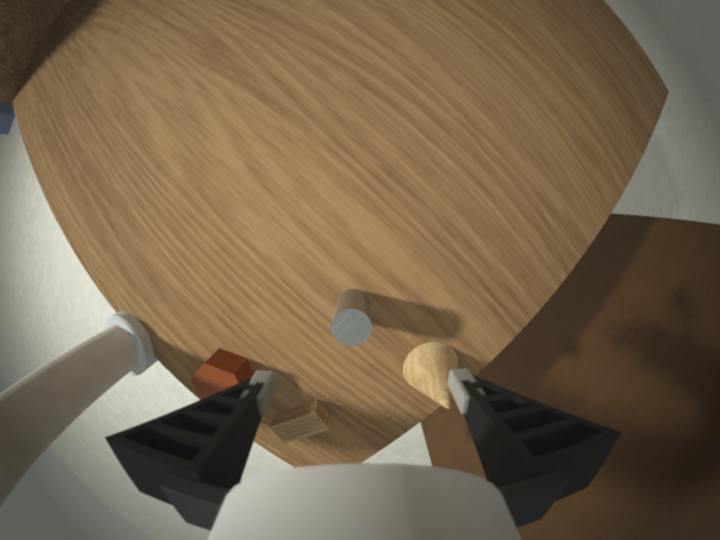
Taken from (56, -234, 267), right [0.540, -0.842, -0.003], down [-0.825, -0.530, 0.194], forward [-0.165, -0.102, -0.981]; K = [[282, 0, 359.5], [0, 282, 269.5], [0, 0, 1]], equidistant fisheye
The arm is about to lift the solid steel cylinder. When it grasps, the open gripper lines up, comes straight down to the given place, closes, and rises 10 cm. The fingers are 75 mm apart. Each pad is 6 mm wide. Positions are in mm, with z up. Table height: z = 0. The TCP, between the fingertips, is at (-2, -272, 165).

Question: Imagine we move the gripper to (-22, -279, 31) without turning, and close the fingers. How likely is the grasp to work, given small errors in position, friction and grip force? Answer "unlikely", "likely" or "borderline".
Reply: likely

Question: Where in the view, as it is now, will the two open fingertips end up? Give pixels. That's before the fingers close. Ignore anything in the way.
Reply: (314, 316) and (398, 315)

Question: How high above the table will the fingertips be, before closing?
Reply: 31 mm

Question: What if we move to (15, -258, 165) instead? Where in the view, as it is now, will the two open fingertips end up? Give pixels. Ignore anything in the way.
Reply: (263, 334) and (447, 333)

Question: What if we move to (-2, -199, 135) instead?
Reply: (183, 276) and (312, 275)
